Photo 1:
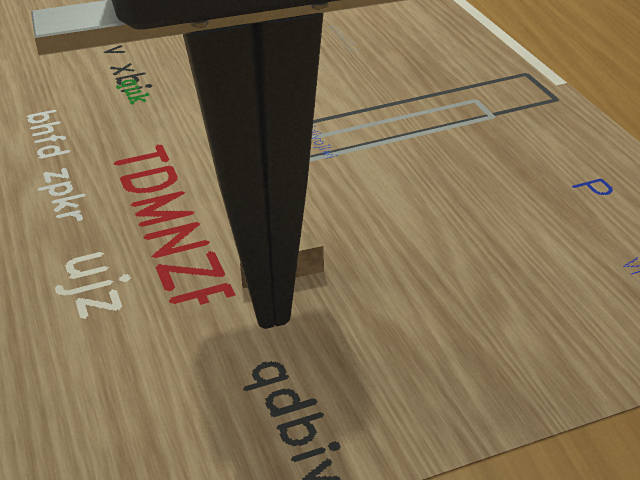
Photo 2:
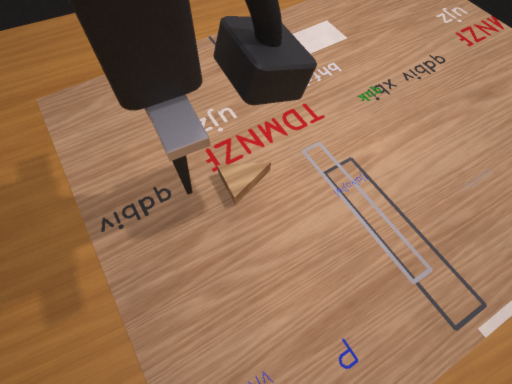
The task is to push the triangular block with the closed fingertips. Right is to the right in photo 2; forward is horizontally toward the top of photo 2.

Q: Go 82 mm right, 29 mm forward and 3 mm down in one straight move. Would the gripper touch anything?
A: Yes.
